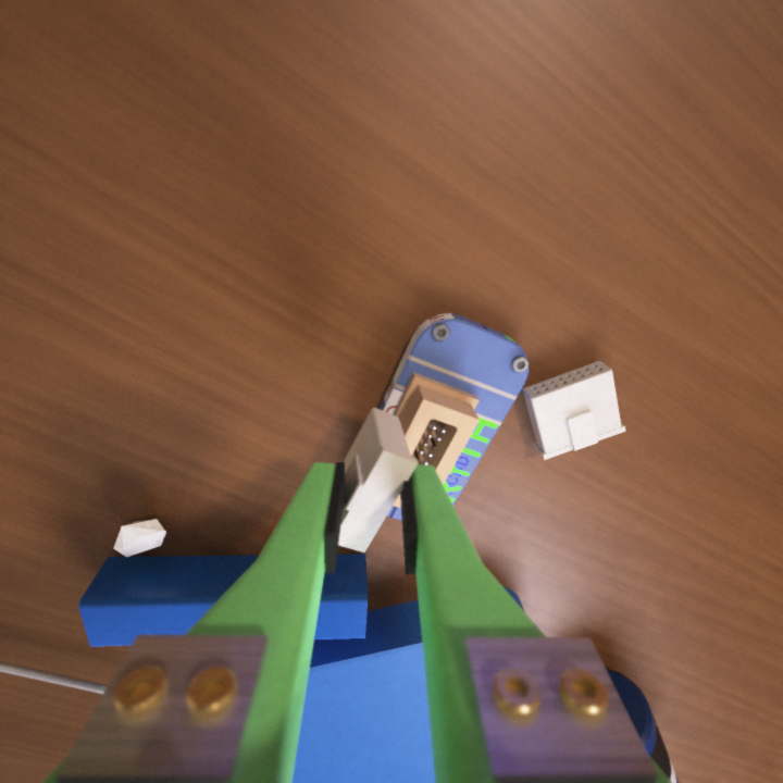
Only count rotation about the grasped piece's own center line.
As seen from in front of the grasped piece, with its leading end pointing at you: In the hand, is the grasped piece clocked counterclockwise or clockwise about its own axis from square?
counterclockwise
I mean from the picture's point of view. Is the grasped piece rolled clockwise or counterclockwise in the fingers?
clockwise
